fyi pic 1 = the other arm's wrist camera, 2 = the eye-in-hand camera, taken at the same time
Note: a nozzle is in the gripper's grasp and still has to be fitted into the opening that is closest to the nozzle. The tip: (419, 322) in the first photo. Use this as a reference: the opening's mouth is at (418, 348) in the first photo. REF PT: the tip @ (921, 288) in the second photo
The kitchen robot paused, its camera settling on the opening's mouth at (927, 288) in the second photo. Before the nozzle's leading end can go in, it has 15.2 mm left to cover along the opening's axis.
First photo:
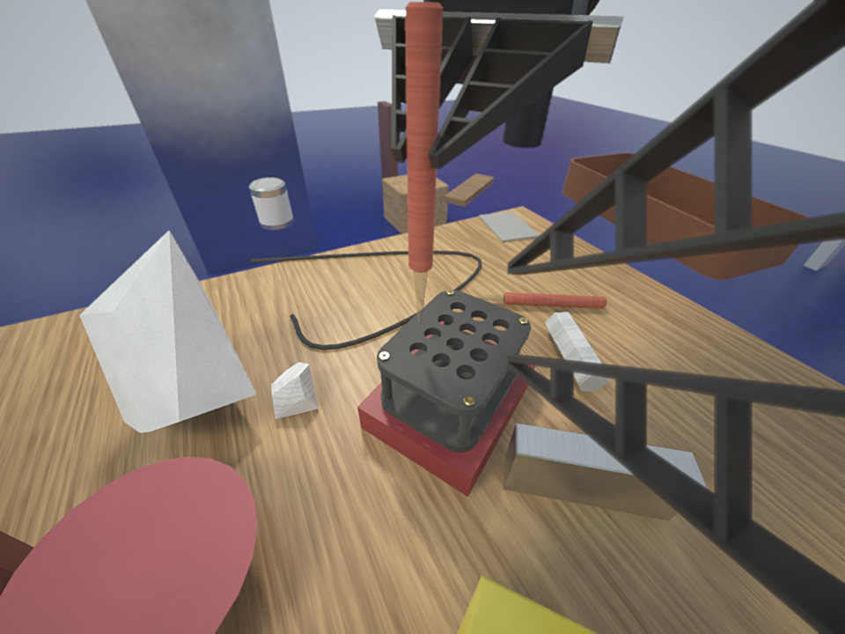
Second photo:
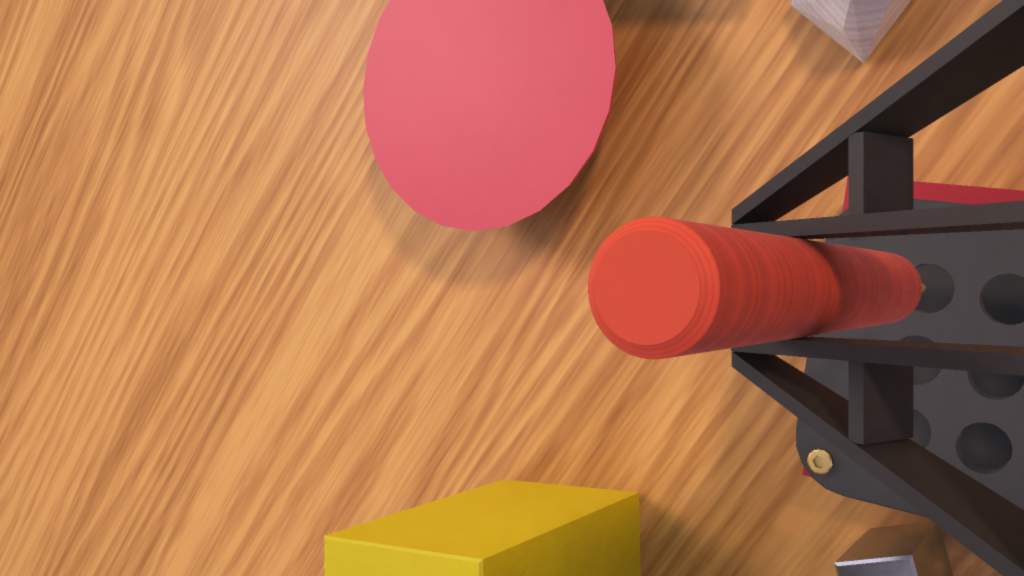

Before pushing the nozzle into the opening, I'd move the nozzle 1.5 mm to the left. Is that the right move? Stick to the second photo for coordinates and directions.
Yes. It's already straight, so go ahead.
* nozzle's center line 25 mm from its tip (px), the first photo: (420, 275)
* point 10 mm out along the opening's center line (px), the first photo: (418, 333)
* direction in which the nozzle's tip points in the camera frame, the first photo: [-0.02, 0.76, 0.64]
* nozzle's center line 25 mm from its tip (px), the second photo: (890, 288)
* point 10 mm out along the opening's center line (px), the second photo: (917, 288)
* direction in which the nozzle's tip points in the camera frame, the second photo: [0.53, 0.00, 0.85]
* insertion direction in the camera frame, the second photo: [0.53, 0.00, 0.85]
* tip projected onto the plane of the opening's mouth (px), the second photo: (936, 288)
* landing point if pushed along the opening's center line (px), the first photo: (419, 346)
